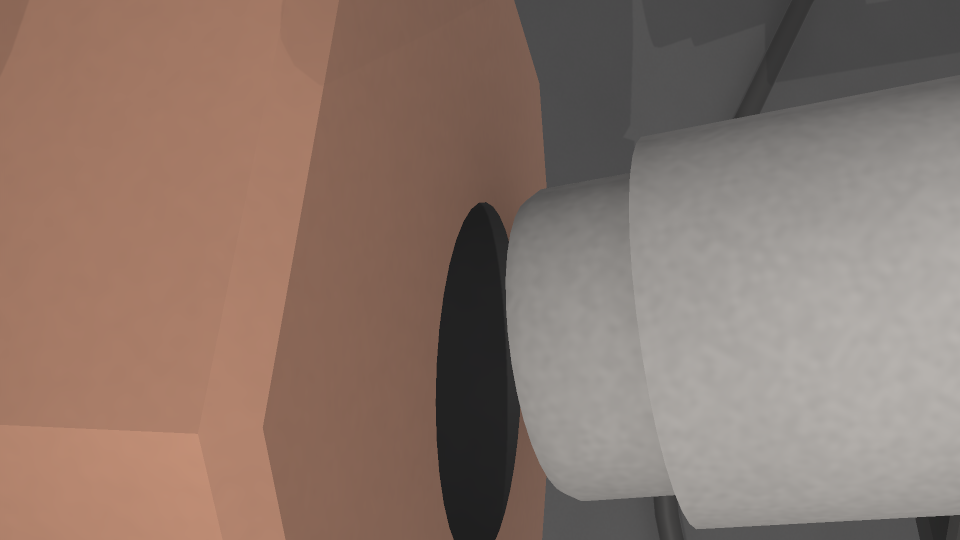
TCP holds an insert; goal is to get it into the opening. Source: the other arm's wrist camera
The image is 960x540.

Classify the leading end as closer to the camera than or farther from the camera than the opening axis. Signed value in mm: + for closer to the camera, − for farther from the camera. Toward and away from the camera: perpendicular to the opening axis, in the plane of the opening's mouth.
-4.3
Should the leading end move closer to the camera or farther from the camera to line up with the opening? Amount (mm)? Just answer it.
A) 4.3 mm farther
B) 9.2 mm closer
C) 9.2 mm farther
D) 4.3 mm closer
D
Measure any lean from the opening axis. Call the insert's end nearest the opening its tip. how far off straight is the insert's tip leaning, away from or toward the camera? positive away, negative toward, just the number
+7°
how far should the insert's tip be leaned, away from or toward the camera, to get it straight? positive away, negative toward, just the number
-7°
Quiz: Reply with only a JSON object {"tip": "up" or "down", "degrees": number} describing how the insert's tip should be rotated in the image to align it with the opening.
{"tip": "up", "degrees": 8}
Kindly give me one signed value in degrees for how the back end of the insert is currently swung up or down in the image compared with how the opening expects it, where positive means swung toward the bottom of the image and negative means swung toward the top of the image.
-8°
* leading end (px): [556, 343]
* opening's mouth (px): [486, 379]
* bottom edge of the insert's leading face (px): [573, 492]
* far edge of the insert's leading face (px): [592, 344]
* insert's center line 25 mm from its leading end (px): [946, 294]
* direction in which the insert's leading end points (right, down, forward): [-0.93, 0.15, 0.34]
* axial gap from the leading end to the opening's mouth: 4.0 mm
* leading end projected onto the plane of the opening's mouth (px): [501, 342]
